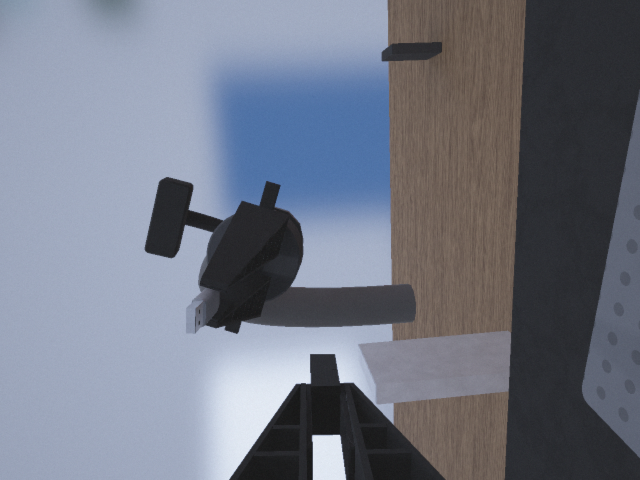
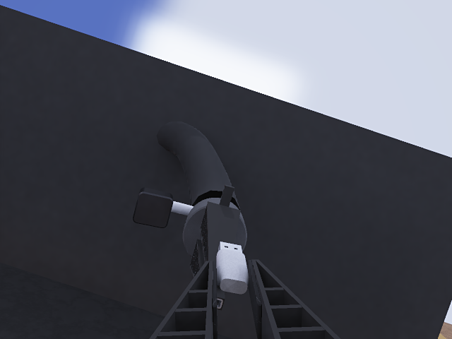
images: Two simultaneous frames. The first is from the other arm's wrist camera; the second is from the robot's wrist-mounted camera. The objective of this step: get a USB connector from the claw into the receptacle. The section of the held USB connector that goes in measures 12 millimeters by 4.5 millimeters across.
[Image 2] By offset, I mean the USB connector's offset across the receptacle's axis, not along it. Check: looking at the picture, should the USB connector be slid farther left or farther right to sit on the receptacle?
Farther left
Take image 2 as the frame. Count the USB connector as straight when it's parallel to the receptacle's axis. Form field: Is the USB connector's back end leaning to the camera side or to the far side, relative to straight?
The back end leans 4° to the far side.
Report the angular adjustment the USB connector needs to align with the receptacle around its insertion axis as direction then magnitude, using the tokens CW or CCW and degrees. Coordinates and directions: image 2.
CW 3
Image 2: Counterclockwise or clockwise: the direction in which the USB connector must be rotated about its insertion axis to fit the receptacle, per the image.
clockwise
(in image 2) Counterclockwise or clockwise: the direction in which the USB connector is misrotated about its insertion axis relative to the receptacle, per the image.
counterclockwise
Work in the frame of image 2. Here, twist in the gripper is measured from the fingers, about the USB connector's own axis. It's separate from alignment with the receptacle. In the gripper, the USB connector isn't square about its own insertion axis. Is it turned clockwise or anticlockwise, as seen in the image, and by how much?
clockwise, 13°
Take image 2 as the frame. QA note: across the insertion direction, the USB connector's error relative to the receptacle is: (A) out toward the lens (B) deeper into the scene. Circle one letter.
A
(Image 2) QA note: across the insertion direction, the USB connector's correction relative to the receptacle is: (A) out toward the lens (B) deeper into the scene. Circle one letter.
B
